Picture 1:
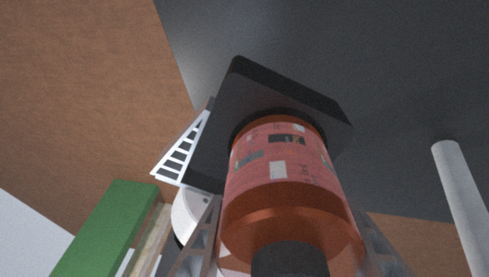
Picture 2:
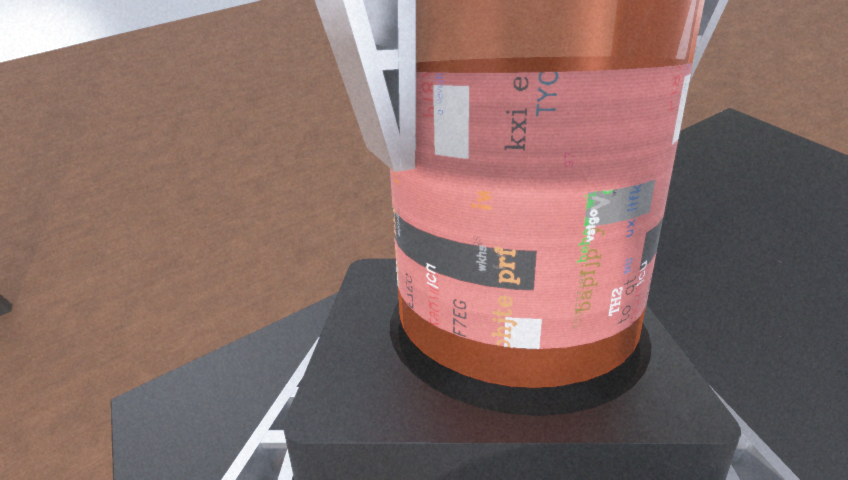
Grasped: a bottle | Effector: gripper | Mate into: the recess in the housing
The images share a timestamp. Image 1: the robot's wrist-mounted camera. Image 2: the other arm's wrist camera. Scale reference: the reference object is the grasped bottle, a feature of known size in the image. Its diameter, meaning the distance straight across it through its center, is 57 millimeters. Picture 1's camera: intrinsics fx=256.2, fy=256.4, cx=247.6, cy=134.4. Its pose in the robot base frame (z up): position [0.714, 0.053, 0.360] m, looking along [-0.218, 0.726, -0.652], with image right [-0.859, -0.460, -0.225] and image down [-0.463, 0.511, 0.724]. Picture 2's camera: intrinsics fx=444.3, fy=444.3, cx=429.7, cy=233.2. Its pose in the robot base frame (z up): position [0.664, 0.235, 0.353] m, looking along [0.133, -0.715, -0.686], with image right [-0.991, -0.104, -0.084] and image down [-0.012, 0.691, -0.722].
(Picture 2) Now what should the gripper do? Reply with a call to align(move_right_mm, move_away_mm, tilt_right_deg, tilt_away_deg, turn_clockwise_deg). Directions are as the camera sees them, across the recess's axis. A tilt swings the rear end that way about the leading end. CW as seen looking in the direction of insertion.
align(0.1, 0.1, 0, 0, 0)
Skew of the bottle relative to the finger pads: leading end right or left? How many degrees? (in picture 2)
0.5° left
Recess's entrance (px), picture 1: (277, 152)
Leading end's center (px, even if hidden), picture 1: (277, 154)
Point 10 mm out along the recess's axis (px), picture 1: (278, 161)
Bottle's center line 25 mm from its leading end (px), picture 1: (279, 181)
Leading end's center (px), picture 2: (514, 311)
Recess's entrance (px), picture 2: (514, 319)
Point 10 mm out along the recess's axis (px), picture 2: (516, 284)
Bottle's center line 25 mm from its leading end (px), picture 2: (519, 218)
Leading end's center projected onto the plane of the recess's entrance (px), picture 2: (513, 319)
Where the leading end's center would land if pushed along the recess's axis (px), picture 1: (276, 152)
